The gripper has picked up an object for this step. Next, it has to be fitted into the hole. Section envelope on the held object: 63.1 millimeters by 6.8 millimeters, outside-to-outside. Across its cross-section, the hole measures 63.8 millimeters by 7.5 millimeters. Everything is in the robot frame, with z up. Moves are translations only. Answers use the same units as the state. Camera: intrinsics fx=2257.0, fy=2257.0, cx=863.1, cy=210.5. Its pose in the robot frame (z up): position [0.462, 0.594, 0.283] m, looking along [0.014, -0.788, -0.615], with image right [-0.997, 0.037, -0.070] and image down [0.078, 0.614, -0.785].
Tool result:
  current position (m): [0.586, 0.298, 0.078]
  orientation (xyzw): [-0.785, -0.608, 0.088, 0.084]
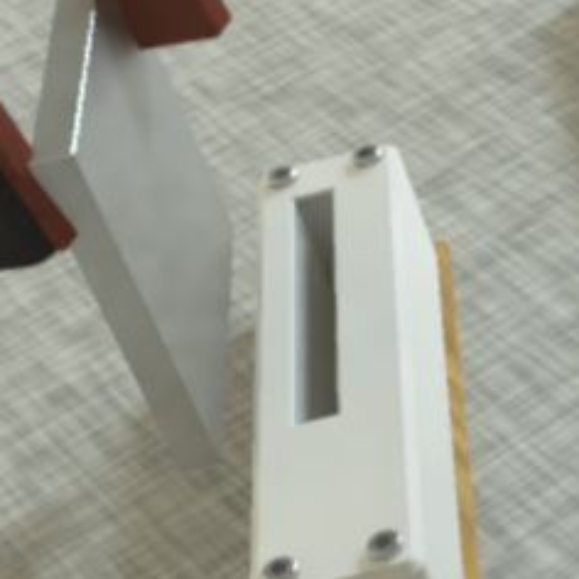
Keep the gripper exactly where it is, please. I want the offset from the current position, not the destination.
[0.000, 0.000, 0.000]
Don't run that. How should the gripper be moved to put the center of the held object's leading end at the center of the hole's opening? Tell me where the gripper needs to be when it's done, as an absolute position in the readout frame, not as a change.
[0.569, 0.289, 0.079]
